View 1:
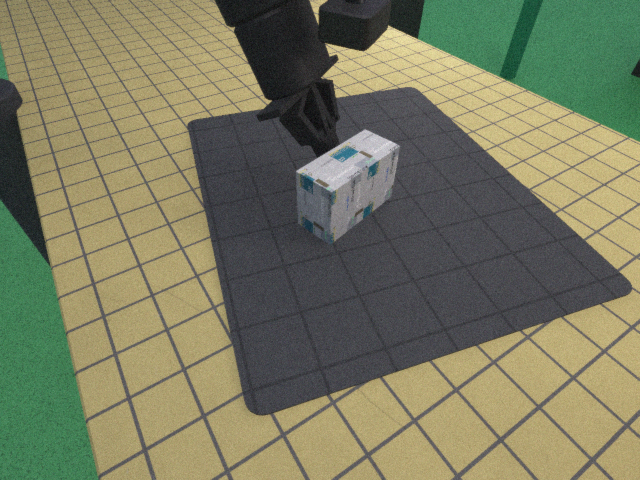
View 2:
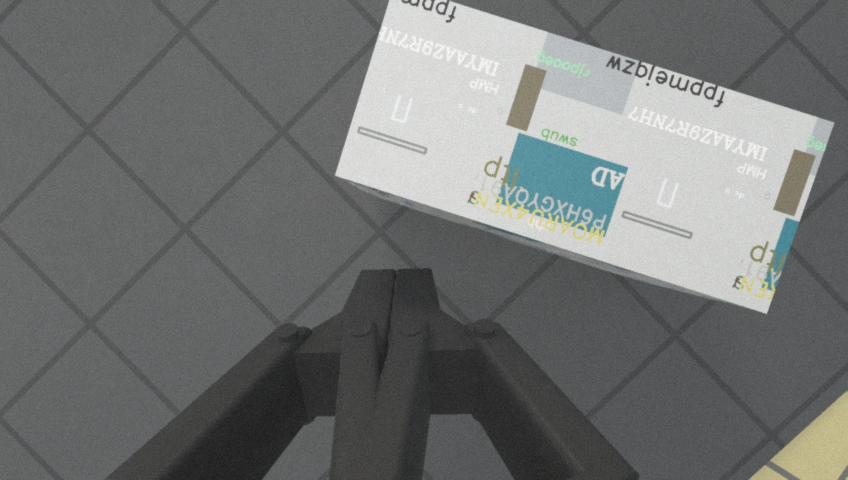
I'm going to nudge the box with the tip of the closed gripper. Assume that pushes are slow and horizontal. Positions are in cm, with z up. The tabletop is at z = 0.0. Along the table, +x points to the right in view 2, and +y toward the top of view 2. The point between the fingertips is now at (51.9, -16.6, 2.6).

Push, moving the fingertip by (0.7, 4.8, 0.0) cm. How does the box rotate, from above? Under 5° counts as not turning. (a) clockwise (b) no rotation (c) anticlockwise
a
